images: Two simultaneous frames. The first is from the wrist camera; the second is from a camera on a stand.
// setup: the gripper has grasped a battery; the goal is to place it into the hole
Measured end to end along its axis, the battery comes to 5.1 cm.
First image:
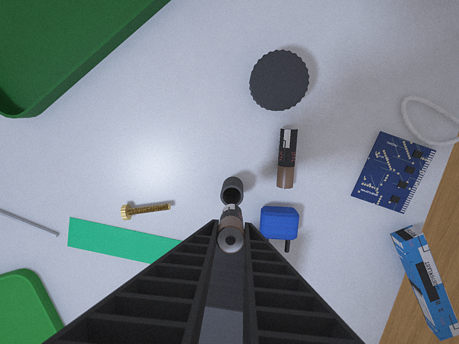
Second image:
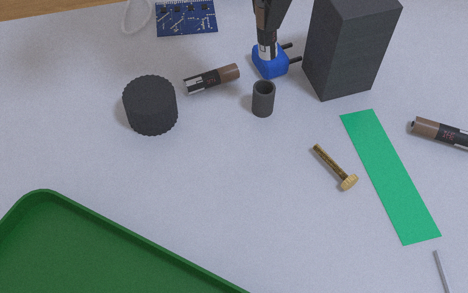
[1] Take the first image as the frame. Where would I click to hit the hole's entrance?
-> [231, 196]
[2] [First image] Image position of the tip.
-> [231, 214]
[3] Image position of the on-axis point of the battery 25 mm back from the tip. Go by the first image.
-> [231, 224]
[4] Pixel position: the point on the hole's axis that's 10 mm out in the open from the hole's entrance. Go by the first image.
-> [231, 200]
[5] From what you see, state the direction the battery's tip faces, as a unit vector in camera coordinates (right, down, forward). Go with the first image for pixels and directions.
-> [0.02, -0.10, 0.99]
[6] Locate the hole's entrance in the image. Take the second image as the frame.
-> [264, 87]
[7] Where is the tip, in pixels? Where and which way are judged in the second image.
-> [268, 53]
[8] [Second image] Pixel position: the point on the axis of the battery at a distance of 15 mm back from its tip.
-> [267, 39]
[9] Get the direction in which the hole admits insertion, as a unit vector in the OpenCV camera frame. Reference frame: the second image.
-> [-0.01, 0.56, 0.83]
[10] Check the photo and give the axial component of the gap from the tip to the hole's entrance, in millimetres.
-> 36.5 mm
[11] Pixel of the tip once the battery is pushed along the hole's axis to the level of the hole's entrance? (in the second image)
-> [264, 86]
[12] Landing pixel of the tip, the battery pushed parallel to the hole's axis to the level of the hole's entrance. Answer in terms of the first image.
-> [233, 197]
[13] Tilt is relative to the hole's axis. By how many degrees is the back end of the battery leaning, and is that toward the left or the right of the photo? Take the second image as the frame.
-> 6°, toward the left.
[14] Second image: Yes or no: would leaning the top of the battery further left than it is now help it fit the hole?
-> no
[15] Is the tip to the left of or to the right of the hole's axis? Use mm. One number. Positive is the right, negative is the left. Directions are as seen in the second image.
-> 0.1
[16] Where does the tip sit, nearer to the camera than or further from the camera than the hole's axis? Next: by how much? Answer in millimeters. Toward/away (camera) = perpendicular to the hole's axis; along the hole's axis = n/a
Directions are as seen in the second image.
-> further, 1.6 mm
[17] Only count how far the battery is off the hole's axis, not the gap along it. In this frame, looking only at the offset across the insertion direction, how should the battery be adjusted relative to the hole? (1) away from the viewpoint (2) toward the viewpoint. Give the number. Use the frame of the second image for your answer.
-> 2
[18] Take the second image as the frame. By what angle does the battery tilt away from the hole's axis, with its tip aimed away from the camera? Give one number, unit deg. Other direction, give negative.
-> 2
